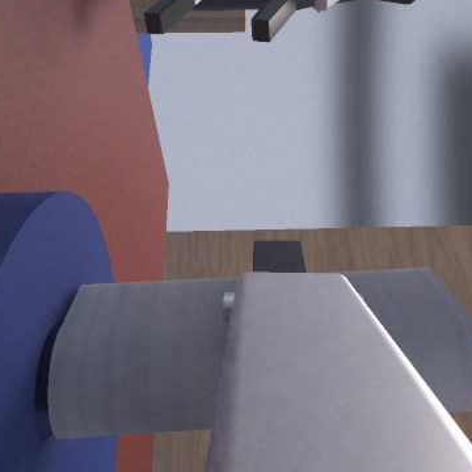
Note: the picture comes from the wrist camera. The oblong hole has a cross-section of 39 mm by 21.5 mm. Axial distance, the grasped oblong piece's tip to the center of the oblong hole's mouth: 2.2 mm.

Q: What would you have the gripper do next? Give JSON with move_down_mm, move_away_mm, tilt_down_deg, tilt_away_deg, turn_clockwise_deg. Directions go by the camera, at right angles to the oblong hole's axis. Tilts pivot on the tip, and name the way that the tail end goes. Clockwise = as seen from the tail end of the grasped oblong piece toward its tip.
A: {"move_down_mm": 3.7, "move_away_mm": 4.0, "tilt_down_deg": 2, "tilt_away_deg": -1, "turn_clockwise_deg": 23}

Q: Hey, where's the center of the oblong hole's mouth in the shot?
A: (67, 372)

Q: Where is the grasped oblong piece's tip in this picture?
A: (74, 354)

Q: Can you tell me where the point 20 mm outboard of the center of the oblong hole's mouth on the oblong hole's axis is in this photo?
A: (159, 369)

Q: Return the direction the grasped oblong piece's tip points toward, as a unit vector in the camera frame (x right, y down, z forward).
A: [-1.00, 0.04, -0.07]

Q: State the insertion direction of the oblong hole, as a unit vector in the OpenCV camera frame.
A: [-1.00, 0.02, -0.03]

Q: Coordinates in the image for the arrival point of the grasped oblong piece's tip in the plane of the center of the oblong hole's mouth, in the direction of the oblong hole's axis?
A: (63, 354)

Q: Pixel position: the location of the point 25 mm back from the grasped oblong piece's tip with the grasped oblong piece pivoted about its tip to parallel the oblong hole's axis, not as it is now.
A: (190, 350)

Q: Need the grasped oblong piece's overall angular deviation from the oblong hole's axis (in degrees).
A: 2°
